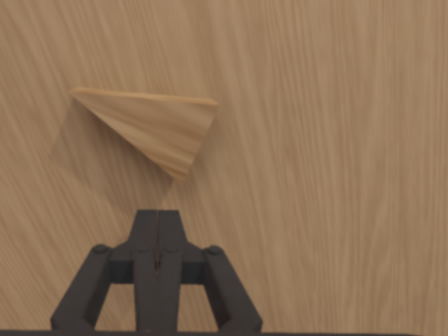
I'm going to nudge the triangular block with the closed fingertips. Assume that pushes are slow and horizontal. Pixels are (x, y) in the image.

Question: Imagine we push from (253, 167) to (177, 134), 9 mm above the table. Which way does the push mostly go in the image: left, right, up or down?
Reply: left

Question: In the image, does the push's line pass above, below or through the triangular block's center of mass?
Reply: Through it

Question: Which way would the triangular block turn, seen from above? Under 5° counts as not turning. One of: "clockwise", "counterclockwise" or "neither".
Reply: neither
